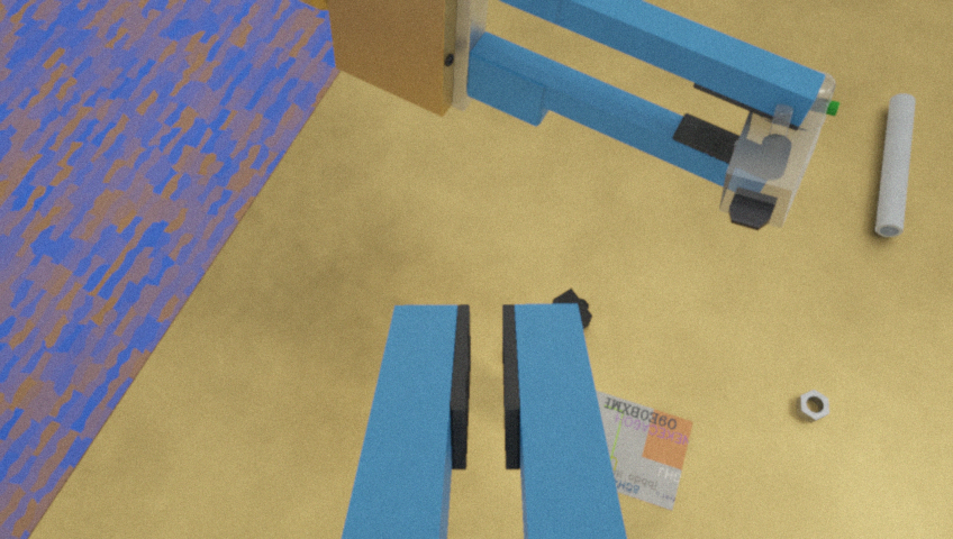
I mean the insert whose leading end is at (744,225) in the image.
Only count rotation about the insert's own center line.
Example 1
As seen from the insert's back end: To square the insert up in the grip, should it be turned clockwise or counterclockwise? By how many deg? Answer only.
Counterclockwise, 11°
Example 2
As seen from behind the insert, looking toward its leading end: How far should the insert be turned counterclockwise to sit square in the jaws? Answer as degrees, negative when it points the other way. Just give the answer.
11
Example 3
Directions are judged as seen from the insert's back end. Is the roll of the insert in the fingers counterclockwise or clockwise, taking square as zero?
Clockwise
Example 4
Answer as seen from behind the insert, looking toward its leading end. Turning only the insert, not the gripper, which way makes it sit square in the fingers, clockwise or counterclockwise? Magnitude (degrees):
Counterclockwise, 11°
